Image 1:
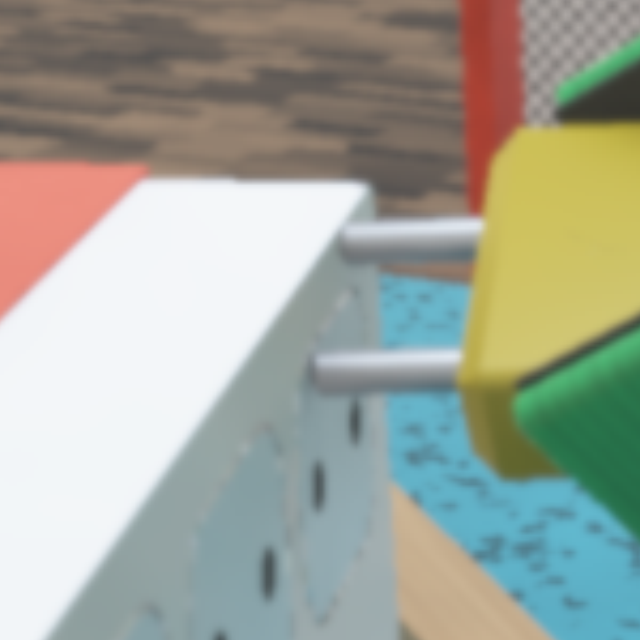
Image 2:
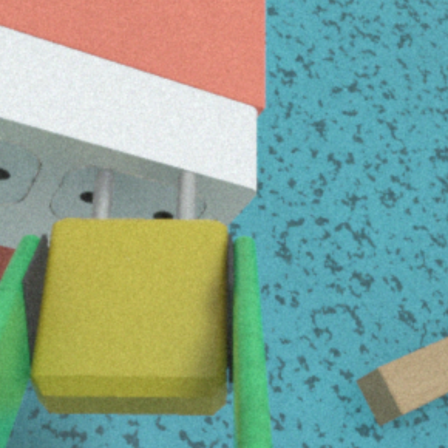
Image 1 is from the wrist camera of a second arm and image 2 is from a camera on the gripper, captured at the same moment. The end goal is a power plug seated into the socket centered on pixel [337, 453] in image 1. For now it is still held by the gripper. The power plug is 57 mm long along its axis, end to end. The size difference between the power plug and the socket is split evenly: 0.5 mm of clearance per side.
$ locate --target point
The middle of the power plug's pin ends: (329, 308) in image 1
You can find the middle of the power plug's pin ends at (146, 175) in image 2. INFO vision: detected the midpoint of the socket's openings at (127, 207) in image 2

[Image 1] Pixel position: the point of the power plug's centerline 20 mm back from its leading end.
(528, 301)

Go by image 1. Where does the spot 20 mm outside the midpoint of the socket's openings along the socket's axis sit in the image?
(531, 458)

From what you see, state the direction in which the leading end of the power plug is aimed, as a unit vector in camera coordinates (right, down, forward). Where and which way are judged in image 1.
[-0.99, 0.01, 0.12]

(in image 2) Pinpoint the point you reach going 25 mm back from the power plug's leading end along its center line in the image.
(139, 267)

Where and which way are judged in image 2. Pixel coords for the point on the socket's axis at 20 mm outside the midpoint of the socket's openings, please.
(120, 279)

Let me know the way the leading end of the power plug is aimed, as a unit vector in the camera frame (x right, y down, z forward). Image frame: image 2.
[0.01, -0.83, 0.56]

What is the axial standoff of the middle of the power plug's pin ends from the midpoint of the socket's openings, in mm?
0.4

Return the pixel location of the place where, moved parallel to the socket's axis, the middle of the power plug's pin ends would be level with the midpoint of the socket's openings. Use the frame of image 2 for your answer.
(146, 174)

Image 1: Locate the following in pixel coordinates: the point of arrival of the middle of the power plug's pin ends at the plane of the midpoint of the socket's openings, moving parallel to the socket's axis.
(325, 308)

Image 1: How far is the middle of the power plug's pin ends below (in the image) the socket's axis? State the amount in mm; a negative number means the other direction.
-14.5

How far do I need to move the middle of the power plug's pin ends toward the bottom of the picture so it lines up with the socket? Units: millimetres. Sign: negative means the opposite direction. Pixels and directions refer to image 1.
14.5

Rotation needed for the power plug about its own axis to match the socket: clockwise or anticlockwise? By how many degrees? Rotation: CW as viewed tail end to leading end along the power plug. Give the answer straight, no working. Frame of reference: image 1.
25° clockwise

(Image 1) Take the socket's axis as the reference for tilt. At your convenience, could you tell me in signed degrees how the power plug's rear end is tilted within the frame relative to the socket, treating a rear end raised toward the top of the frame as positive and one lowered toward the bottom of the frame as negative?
+3°

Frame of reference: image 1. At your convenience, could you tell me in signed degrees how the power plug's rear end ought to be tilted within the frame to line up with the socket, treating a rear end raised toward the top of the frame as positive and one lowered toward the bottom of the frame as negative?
-3°

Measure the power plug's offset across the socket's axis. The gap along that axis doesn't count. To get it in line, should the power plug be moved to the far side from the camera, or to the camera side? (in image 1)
To the far side from the camera, 5.9 mm.

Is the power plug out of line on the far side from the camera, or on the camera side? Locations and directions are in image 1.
On the camera side, 5.9 mm.

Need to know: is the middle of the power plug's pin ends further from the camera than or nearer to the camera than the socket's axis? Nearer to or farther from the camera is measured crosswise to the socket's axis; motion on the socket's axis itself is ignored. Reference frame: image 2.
Nearer

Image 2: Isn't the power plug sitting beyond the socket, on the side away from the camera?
No
